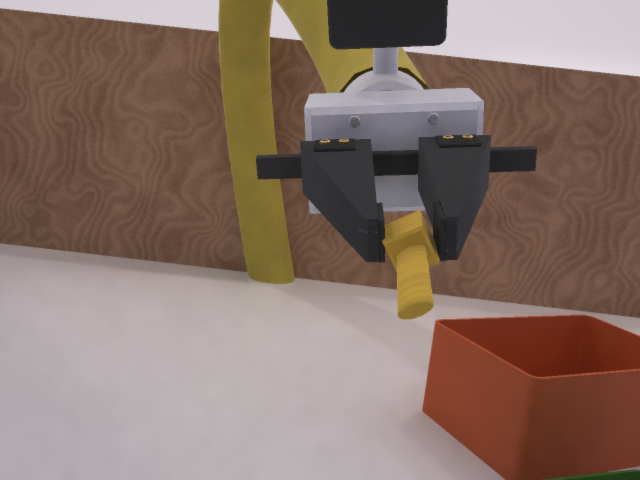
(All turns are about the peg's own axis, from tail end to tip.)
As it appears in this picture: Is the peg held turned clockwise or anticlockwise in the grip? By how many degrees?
anticlockwise, 24°
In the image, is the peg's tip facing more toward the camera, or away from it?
toward
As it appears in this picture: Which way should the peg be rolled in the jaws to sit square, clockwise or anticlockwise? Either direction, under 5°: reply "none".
clockwise
